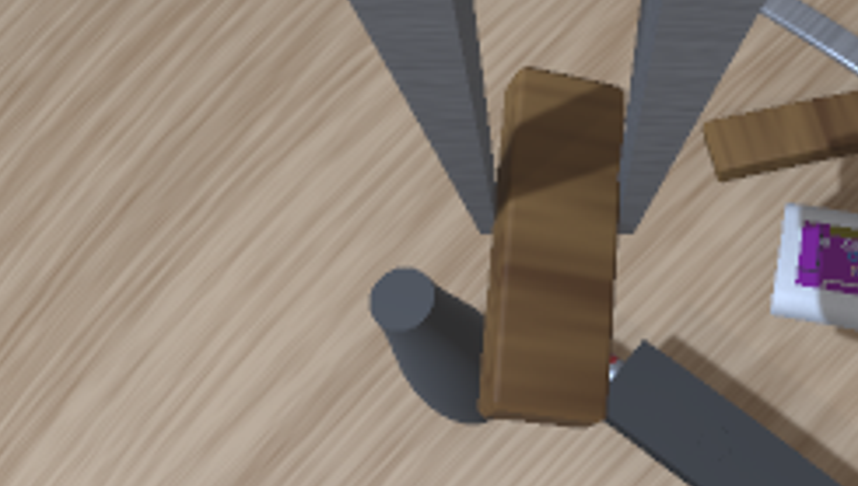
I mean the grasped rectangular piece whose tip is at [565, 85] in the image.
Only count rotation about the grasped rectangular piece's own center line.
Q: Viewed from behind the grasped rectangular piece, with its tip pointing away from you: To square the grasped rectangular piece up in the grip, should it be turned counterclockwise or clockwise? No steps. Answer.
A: Counterclockwise

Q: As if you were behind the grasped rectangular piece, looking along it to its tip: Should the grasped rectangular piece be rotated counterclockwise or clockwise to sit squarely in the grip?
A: Counterclockwise

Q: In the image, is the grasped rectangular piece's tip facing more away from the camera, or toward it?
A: Away
